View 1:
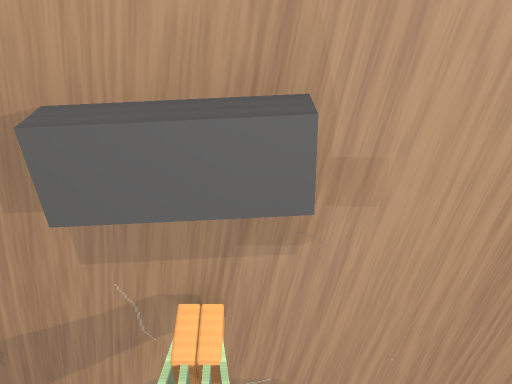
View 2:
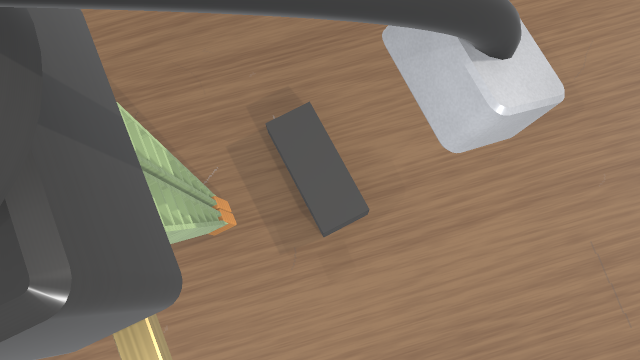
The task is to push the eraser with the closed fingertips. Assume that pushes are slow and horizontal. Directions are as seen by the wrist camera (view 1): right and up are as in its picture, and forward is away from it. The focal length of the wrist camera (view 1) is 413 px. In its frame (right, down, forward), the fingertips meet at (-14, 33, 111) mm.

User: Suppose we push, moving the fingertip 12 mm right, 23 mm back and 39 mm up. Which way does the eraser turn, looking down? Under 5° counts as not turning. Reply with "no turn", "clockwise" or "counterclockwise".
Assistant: counterclockwise
